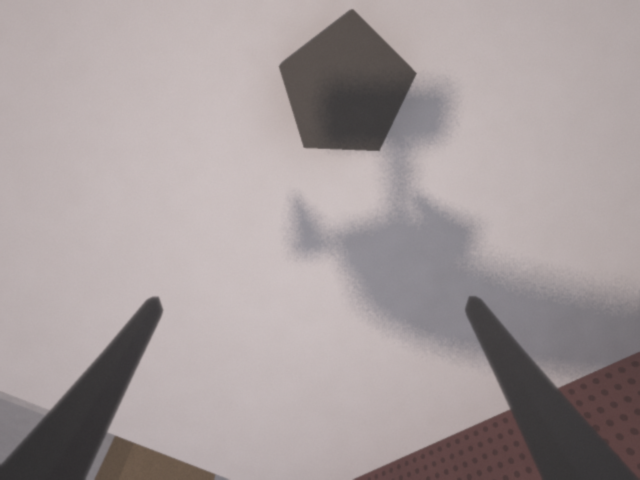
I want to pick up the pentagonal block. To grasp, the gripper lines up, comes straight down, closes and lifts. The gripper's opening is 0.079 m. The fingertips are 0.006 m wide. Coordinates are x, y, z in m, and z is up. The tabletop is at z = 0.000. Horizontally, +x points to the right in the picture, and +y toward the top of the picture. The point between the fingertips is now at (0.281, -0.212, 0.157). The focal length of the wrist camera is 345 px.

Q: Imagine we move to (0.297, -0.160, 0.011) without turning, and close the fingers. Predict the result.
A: A finger catches its edge, and pushes it aside.

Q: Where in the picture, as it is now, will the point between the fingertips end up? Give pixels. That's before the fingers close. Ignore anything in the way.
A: (344, 37)

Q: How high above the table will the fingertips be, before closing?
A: 0.011 m
